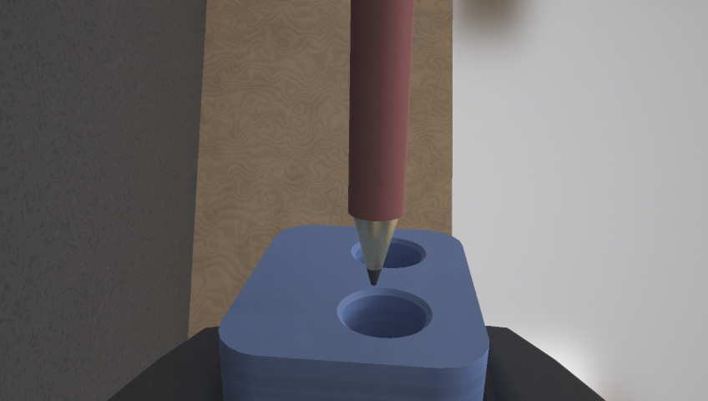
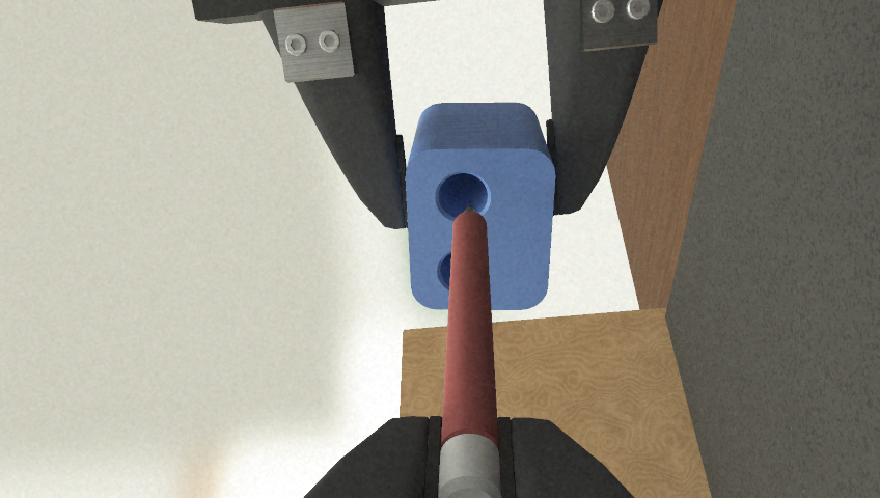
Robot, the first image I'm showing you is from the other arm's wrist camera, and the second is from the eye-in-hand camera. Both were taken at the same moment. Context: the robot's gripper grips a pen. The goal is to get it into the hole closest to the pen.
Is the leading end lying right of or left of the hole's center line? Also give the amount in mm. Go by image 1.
Left, 1.8 mm
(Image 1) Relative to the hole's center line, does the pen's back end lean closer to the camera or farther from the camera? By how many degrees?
0°
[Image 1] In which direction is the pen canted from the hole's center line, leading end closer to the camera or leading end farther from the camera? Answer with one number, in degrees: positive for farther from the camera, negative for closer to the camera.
0
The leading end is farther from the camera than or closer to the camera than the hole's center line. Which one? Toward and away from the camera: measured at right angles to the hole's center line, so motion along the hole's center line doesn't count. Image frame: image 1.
Farther
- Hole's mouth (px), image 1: [384, 310]
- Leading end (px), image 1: [373, 284]
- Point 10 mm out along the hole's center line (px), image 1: [386, 250]
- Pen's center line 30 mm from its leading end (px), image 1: [379, 81]
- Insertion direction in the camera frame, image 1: [-0.02, 0.95, 0.31]
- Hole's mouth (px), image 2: [462, 197]
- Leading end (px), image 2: [469, 206]
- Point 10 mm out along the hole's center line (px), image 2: [462, 213]
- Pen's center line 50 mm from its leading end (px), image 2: [469, 316]
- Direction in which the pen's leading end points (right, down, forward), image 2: [0.04, -0.47, 0.88]
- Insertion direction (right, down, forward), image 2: [0.04, -0.47, 0.88]
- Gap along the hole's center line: 4.0 mm
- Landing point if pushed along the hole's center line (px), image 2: [469, 200]
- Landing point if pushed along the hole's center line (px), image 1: [372, 307]
